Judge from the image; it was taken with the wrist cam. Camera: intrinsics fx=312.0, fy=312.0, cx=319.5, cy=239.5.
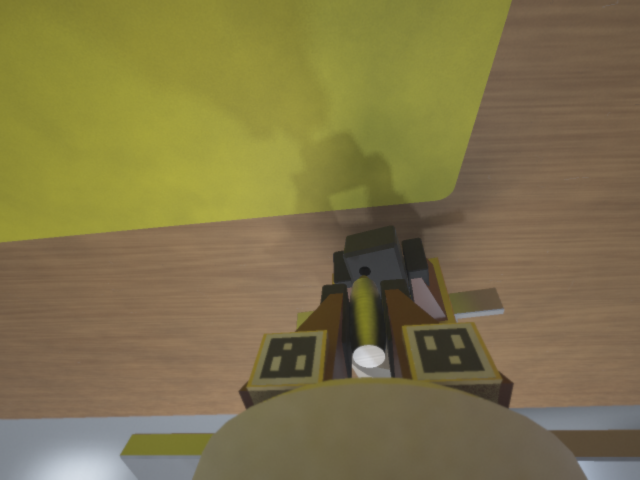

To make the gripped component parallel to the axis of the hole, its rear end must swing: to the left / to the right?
Left
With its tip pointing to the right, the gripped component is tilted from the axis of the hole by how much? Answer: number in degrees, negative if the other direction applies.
-4
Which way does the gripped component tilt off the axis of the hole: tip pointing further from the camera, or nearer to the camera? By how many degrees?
0 deg
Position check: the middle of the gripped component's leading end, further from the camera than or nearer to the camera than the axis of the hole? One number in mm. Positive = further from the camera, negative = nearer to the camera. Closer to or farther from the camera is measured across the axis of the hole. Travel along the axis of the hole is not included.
0
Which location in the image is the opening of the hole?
(364, 271)
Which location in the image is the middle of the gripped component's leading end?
(363, 279)
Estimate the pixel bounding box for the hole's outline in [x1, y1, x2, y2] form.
[358, 266, 370, 276]
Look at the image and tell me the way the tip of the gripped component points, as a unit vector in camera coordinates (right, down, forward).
[0.08, -0.48, 0.87]
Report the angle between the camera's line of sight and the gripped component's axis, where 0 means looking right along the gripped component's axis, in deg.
36 deg
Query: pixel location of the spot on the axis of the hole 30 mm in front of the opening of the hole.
(362, 317)
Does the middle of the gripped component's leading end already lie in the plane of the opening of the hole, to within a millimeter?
No
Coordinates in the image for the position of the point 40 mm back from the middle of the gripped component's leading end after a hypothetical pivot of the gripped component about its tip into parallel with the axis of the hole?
(360, 353)
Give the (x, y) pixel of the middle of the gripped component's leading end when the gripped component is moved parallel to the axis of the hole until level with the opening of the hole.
(364, 271)
